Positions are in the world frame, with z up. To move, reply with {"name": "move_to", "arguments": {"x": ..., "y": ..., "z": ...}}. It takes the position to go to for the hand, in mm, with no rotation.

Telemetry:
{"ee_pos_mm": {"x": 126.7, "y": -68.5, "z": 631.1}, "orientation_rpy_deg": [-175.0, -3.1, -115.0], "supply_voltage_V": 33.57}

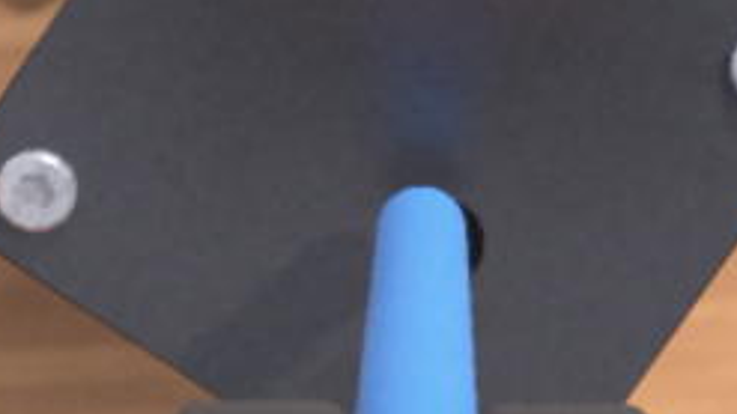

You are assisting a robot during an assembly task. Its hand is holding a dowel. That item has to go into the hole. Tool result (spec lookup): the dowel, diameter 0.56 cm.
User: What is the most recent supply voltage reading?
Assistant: 33.57 V
